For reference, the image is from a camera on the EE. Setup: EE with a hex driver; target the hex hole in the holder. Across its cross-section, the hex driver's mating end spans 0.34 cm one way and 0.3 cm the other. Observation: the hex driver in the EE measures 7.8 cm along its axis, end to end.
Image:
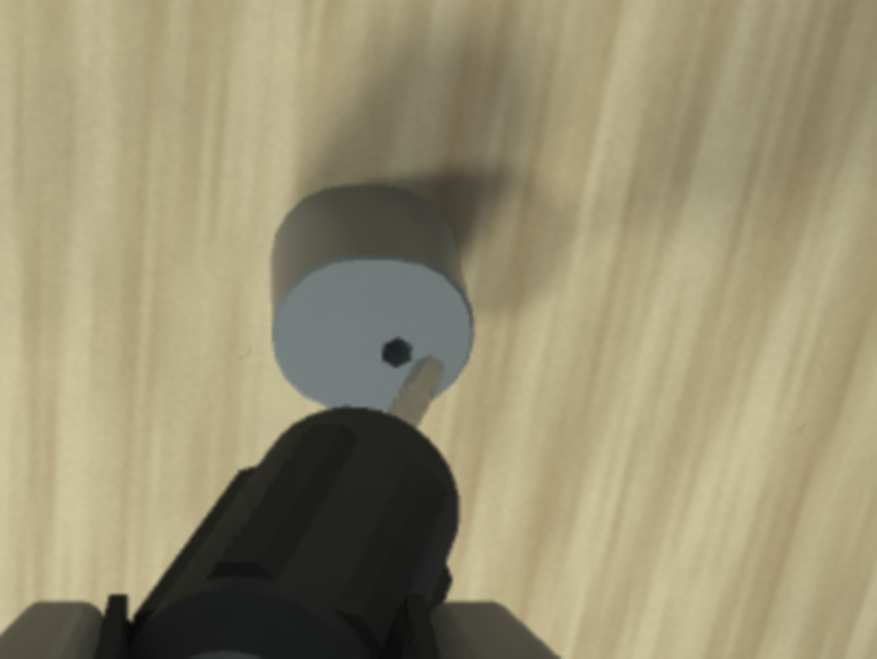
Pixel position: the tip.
(429, 369)
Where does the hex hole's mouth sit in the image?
(397, 352)
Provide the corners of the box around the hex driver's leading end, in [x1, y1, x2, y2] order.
[415, 354, 444, 384]
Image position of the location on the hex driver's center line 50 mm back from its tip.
(326, 561)
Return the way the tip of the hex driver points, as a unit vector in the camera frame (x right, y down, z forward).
[0.25, -0.42, 0.87]
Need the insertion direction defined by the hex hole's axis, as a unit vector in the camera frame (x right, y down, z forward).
[0.00, -0.54, 0.84]
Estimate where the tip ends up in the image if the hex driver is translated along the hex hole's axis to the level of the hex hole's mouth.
(421, 324)
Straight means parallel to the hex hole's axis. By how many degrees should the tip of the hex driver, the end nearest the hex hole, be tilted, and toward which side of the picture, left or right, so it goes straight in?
13° to the left
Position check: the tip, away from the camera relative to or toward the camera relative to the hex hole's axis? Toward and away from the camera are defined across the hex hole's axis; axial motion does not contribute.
Toward
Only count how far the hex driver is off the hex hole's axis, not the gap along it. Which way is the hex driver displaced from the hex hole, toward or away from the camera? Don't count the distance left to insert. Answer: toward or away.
toward
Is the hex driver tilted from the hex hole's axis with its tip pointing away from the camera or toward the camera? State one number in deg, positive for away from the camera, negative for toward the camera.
+10
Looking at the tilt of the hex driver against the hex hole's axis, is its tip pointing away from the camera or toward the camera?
Away
